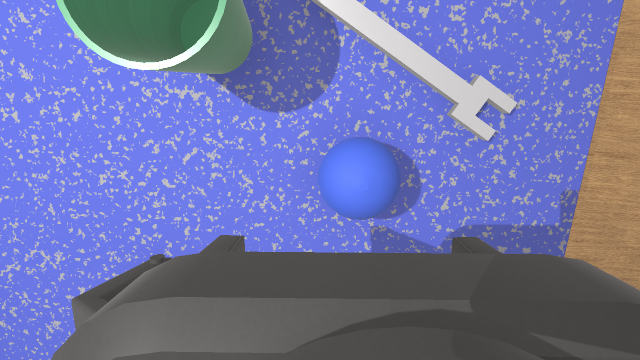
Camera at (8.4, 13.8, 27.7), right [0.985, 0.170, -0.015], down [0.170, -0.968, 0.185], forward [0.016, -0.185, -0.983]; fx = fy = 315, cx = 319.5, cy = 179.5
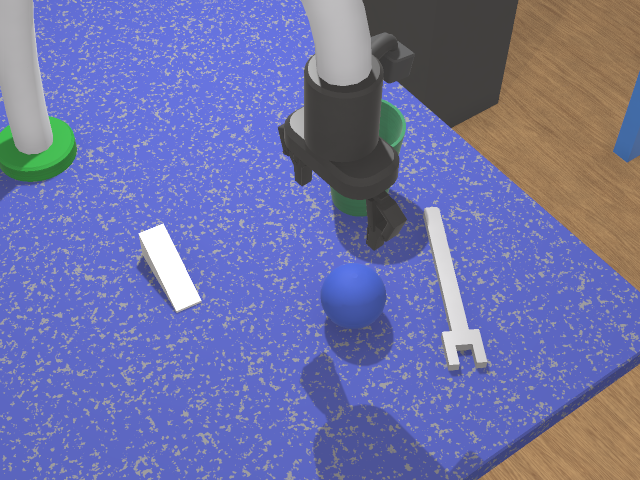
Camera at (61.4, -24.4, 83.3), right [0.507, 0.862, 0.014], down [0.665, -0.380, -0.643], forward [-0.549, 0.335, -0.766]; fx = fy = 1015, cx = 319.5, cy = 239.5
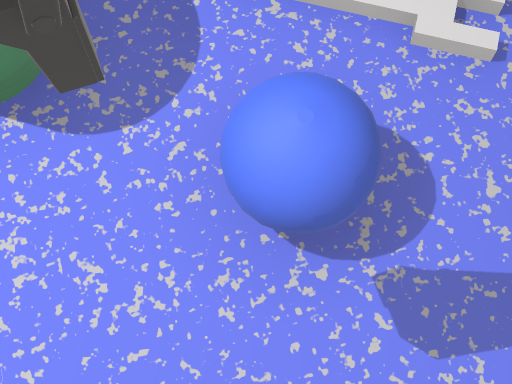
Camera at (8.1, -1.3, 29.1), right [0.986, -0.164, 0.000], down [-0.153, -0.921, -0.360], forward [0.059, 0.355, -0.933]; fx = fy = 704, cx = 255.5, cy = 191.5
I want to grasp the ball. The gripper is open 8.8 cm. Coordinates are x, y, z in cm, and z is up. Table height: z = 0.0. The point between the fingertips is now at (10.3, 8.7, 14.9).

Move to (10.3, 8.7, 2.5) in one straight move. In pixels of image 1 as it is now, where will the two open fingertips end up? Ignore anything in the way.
(282, 187) and (391, 188)

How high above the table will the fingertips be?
2.5 cm

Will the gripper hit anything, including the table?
Yes.

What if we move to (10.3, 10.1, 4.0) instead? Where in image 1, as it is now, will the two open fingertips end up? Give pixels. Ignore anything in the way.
(283, 174) and (399, 174)

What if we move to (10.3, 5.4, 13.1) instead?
(245, 293) and (420, 295)

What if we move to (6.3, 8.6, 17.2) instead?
(118, 258) and (365, 260)

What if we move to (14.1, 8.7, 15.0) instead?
(333, 263) and (540, 265)
